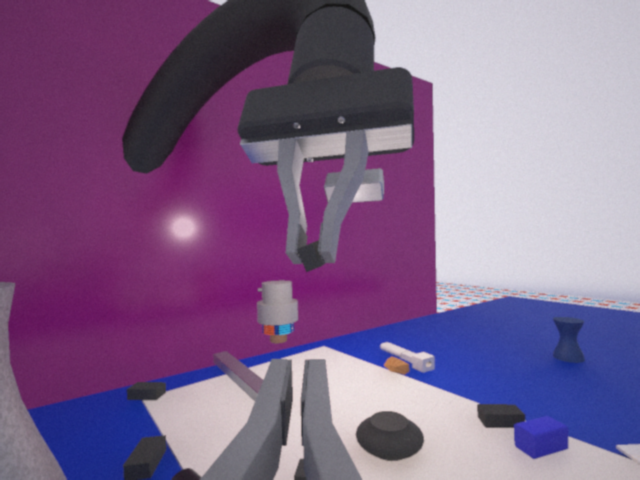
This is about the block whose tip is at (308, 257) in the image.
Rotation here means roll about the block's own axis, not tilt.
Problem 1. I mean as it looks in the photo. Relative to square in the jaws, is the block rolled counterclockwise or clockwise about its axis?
Counterclockwise
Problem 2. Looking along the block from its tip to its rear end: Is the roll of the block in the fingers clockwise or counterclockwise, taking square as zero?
Counterclockwise
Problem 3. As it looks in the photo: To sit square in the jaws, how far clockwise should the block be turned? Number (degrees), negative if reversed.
19.7
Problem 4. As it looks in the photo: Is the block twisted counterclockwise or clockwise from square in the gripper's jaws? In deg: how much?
Counterclockwise, 19.7°
